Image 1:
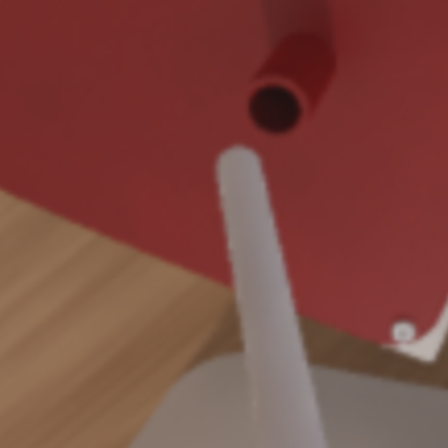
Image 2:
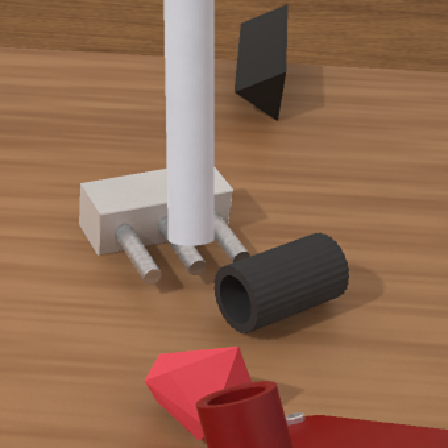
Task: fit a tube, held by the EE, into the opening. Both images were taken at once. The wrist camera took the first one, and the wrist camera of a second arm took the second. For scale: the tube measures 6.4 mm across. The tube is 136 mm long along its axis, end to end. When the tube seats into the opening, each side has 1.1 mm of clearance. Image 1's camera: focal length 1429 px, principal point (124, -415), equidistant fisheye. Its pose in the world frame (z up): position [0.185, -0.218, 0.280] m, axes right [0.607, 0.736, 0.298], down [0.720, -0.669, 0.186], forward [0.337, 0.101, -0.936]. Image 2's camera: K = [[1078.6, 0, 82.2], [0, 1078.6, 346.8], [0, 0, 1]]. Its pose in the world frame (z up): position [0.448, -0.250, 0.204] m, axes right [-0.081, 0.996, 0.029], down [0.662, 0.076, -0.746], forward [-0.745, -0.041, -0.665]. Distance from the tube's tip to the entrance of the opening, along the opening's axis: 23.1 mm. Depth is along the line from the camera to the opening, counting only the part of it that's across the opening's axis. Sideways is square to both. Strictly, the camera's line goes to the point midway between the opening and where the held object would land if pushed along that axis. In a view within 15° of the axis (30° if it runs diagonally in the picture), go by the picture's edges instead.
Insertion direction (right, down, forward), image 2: [0.28, 0.95, 0.14]
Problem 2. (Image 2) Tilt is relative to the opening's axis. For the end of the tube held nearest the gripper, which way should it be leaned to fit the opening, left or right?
left
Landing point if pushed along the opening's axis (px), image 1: (273, 112)
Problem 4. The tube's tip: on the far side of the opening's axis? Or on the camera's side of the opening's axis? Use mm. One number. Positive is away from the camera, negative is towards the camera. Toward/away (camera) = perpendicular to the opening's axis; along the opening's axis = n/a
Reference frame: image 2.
-0.3
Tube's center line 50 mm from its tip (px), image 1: (270, 330)
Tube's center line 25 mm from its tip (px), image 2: (189, 55)
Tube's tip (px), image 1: (238, 167)
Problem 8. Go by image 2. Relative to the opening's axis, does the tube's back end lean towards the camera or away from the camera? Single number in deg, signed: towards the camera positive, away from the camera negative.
12.7
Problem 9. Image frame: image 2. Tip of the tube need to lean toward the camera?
Yes
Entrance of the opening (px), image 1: (274, 109)
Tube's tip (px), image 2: (191, 239)
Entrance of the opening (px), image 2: (235, 394)
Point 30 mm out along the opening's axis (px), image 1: (226, 182)
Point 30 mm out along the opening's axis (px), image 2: (180, 190)
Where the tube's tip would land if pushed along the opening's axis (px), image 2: (233, 395)
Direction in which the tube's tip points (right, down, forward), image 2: [0.05, 0.93, 0.37]
